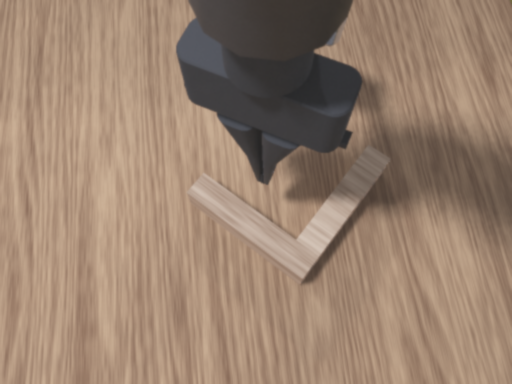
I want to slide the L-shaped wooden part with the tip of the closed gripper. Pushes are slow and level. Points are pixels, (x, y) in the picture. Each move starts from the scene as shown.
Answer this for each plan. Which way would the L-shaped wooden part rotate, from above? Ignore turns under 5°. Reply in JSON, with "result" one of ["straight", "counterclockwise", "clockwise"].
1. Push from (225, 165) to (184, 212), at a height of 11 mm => {"result": "counterclockwise"}
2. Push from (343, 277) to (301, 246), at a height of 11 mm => {"result": "clockwise"}
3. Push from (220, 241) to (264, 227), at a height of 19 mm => {"result": "straight"}
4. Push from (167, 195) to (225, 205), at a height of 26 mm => {"result": "clockwise"}
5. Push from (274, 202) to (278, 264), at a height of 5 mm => {"result": "counterclockwise"}
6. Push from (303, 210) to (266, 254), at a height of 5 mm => {"result": "straight"}
